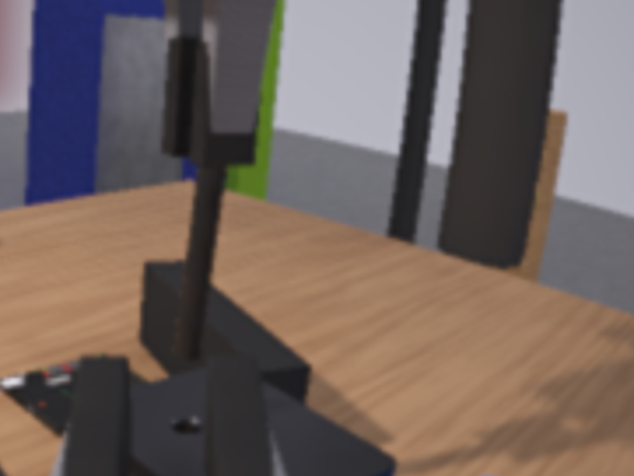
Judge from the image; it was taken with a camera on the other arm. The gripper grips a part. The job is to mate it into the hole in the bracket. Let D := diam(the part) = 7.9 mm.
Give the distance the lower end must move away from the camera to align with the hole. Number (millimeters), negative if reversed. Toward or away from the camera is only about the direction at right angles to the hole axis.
-3.9
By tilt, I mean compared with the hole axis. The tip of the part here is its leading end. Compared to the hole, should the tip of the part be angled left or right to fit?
Right.
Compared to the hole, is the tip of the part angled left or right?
Left.
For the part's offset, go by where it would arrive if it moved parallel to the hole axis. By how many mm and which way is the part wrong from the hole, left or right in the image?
1.8 mm left
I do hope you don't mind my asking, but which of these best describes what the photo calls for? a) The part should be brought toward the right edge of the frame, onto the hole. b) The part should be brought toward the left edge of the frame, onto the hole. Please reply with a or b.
a
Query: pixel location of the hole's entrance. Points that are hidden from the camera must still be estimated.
(186, 425)
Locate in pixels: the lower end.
(187, 355)
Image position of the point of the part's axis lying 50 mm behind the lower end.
(210, 183)
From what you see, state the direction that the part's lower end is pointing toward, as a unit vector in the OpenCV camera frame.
[-0.12, 0.94, 0.33]
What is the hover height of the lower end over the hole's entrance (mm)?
20.8 mm
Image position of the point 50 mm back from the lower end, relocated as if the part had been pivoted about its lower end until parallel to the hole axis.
(202, 183)
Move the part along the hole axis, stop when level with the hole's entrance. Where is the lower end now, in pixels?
(181, 418)
